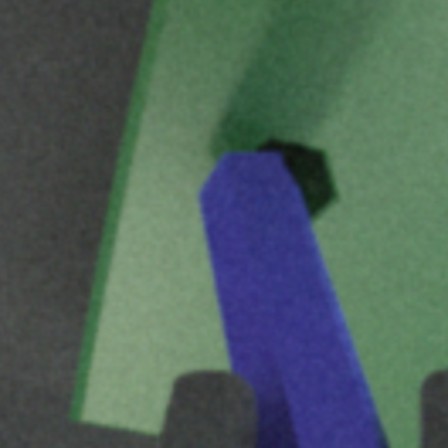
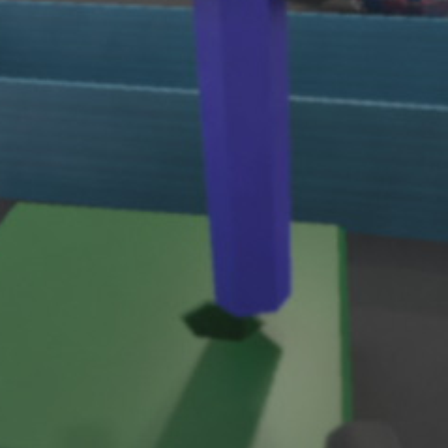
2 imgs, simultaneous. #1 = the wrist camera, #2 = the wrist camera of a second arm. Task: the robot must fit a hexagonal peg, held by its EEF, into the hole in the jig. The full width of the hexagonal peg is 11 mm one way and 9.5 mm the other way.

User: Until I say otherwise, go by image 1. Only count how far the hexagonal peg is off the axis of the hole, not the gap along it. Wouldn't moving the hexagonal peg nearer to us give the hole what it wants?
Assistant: No

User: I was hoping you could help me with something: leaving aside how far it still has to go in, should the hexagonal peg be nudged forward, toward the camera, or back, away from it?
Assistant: back

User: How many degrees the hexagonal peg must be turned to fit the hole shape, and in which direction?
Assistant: 11° clockwise

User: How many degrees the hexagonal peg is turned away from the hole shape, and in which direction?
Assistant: 11° counterclockwise

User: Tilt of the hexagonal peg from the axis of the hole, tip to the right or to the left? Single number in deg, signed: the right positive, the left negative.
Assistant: -7

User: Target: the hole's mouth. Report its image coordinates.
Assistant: [284, 187]

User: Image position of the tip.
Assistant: [248, 192]

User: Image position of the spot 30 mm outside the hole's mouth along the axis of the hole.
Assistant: [296, 340]

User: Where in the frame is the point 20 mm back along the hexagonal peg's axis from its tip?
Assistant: [276, 294]

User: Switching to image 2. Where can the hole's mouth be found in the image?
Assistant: [221, 319]

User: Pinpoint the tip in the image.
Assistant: [252, 298]

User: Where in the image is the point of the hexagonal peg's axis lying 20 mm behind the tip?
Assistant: [246, 162]

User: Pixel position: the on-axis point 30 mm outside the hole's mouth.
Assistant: [236, 115]

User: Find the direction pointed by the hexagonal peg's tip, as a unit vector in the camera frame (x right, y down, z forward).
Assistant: [0.13, 0.82, 0.56]

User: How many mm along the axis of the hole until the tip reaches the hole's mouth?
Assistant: 4.3 mm

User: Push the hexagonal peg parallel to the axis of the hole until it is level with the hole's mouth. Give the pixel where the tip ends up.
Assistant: [250, 324]

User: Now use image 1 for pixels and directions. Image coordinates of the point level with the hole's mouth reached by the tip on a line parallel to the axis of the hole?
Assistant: [248, 174]

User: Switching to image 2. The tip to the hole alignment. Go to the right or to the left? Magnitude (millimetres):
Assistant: left, 4.2 mm
